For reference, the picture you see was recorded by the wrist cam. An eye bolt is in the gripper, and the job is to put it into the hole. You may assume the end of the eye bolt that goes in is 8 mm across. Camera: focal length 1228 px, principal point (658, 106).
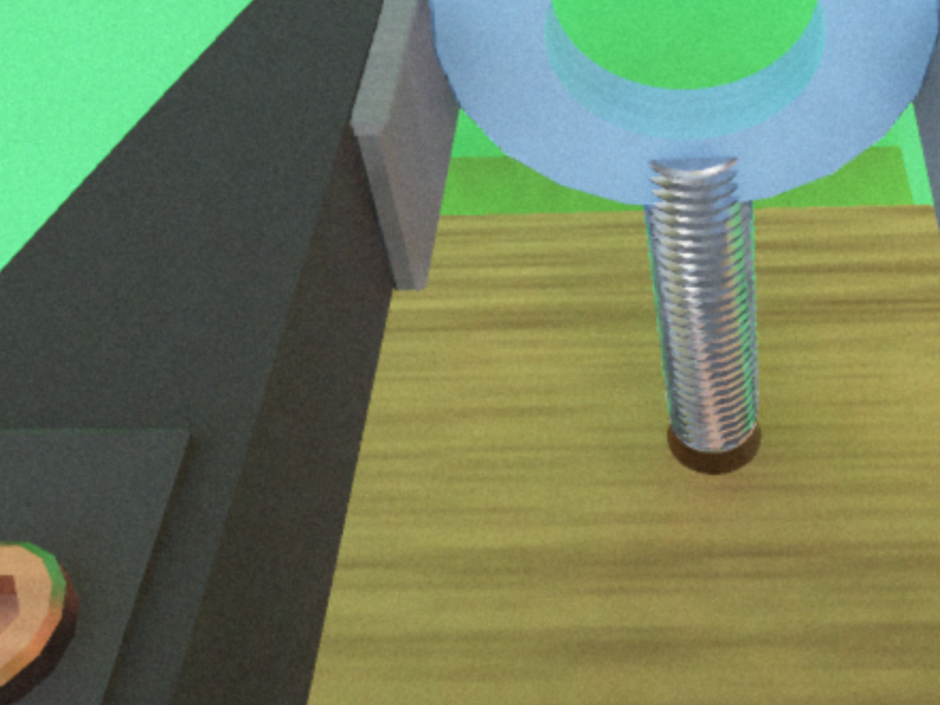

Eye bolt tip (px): (713, 414)
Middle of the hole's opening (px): (714, 435)
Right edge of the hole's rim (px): (761, 434)
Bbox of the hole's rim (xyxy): [667, 399, 761, 474]
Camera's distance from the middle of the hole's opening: 11.2 cm
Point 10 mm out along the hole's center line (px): (712, 357)
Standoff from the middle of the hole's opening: 2.7 mm
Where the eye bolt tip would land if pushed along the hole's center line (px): (714, 435)
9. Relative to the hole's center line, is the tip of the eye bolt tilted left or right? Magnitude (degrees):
Right, 1°
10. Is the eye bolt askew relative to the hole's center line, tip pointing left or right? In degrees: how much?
Right, 1°
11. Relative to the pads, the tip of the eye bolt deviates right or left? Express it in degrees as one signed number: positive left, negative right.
-3
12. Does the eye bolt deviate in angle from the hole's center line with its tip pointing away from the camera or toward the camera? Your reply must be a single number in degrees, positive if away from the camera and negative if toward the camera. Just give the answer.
8
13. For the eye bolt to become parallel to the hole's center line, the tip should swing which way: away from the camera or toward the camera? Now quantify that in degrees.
Toward, 8°
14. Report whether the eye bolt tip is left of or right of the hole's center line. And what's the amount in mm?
0.0 mm
